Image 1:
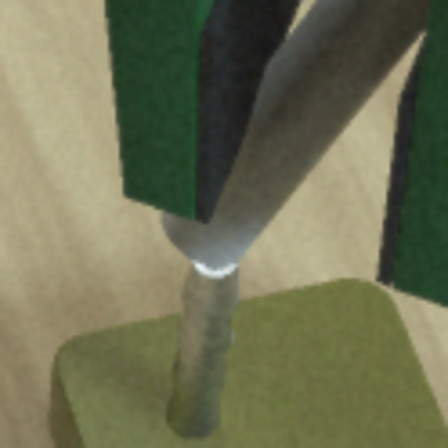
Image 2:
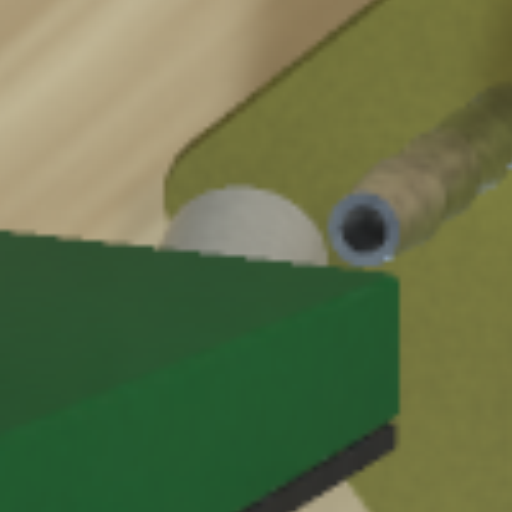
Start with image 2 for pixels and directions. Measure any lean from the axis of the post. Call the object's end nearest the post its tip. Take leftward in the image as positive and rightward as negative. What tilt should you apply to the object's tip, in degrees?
-9°
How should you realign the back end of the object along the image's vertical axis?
Tilt it up
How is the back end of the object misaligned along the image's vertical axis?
Tilted down
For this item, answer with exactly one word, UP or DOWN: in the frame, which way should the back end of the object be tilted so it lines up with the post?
UP
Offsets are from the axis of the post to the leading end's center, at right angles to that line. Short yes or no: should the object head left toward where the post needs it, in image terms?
No
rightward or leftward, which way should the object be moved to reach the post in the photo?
rightward
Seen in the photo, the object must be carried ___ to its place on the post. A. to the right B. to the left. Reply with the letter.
A
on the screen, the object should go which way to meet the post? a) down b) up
a
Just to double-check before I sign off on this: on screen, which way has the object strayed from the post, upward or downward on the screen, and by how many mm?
Upward, 0.6 mm
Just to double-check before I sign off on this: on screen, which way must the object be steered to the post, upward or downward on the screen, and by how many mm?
Downward, 0.6 mm
